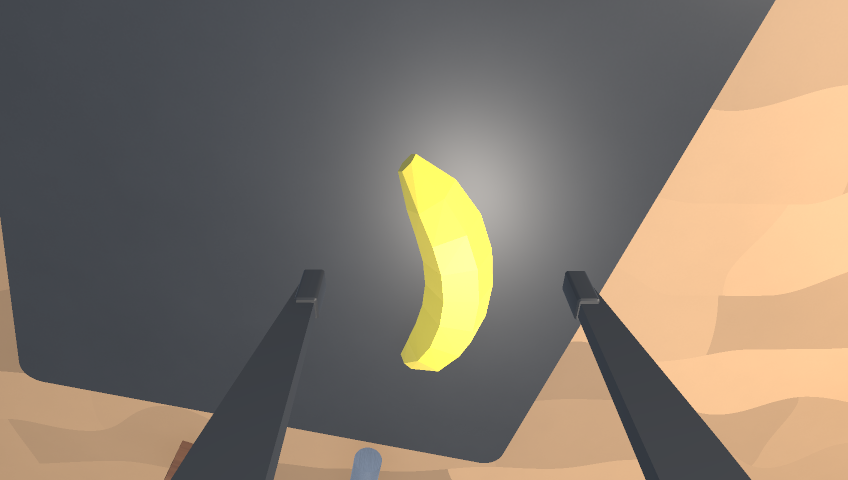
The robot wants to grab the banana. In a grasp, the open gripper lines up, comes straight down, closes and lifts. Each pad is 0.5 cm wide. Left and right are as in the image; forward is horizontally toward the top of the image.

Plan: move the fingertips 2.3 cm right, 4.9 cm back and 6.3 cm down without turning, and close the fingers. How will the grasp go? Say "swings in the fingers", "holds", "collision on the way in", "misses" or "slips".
holds

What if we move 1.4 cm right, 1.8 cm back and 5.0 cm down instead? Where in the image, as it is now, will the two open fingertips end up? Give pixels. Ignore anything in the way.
[381, 243] and [560, 245]

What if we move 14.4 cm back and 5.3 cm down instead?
[366, 438] and [502, 438]
